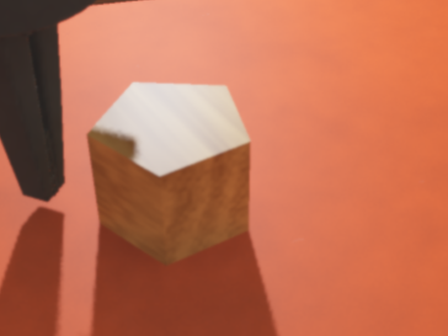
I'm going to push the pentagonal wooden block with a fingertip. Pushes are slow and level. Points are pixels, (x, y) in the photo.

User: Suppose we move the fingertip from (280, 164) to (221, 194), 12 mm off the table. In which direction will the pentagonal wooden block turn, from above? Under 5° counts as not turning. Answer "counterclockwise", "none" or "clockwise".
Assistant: clockwise
